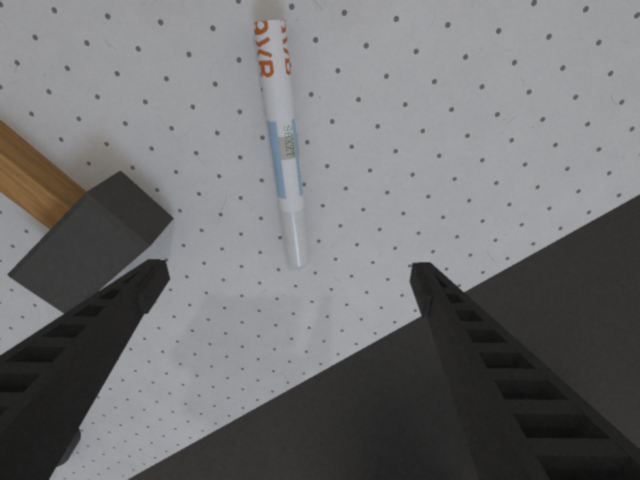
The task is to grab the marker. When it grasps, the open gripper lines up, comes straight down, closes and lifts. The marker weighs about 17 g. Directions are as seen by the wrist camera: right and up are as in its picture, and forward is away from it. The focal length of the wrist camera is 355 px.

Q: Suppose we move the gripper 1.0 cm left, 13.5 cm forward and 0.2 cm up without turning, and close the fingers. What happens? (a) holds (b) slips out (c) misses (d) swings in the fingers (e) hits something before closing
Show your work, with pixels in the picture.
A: Open fingertips: (237, 249) and (345, 250)
Their height above the table: 0.5 cm
Way in: clear.
The fingers overlap it by 1.1 cm from their tips.
Width at the pads: 1.5 cm
Once gripped, the pads press on it head-on.
Weight: about 17 g
Center of mass: (286, 160), 6.4 cm horizontally from the middle of where it's gripped
The pads can hold that.
Answer: a
